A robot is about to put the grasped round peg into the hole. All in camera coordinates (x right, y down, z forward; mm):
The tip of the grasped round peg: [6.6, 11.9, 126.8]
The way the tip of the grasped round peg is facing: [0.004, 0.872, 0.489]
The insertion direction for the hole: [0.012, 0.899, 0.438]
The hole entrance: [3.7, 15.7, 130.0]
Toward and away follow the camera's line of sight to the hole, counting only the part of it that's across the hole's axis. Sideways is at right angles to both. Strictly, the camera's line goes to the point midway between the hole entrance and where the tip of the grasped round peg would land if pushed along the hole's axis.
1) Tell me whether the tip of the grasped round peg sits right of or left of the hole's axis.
right
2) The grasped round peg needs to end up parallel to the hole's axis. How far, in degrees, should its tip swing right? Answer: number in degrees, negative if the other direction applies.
1
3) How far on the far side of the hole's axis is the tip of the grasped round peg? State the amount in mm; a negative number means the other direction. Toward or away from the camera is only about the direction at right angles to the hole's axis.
-1
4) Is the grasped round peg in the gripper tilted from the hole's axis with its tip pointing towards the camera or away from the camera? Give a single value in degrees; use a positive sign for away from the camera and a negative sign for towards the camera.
3
